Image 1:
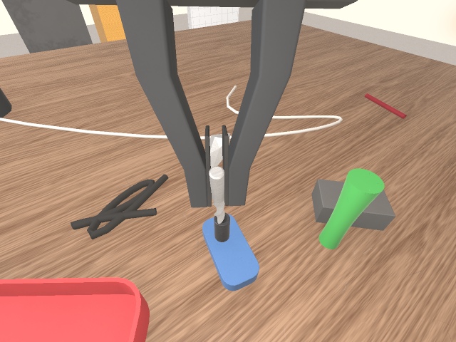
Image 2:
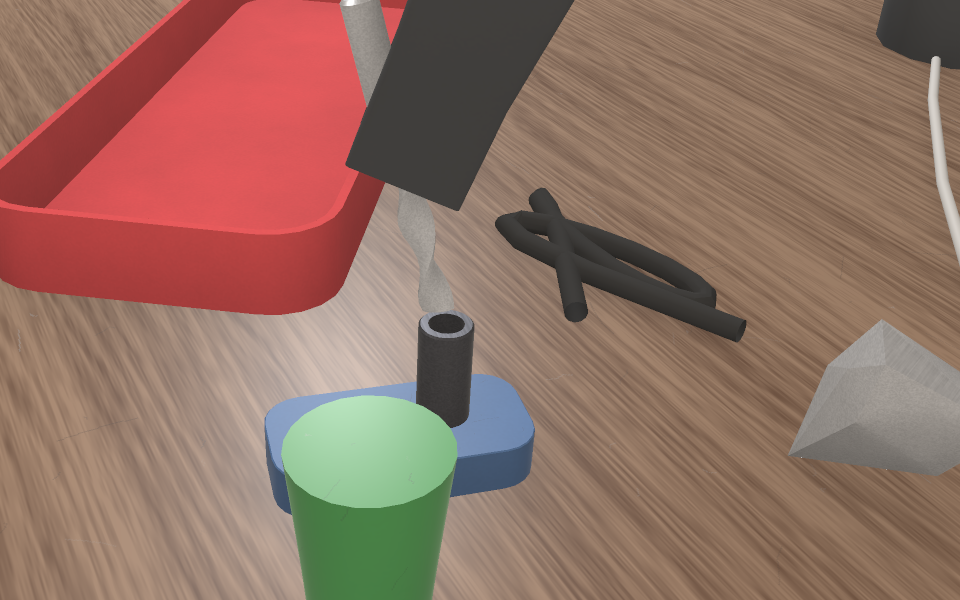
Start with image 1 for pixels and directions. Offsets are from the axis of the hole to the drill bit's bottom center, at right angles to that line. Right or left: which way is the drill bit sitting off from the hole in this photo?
left

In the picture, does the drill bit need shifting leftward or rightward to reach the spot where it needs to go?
It needs shifting rightward.

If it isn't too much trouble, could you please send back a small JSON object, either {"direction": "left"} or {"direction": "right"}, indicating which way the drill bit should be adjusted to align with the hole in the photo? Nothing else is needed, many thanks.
{"direction": "right"}

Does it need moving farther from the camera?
Yes.

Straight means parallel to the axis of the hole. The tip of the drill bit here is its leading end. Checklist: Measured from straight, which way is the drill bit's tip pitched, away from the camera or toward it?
The tip is pitched 15° away from the camera.
